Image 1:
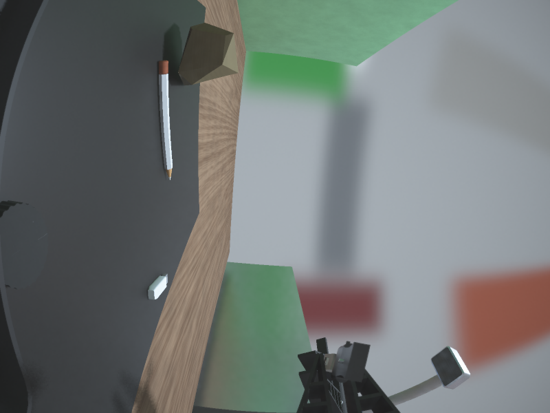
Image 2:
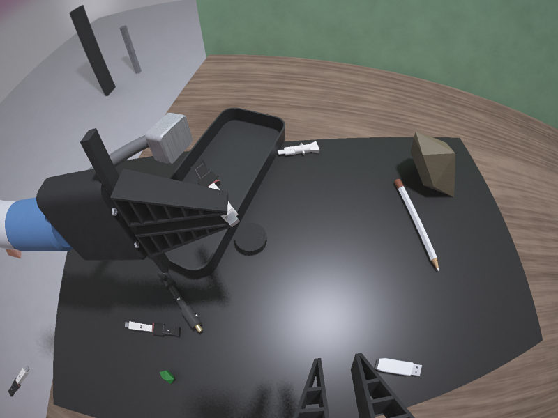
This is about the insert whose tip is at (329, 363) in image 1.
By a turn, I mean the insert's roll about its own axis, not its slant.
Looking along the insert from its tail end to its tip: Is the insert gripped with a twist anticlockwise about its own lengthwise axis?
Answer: No

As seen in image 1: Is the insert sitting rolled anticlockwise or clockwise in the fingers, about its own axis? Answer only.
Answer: Clockwise
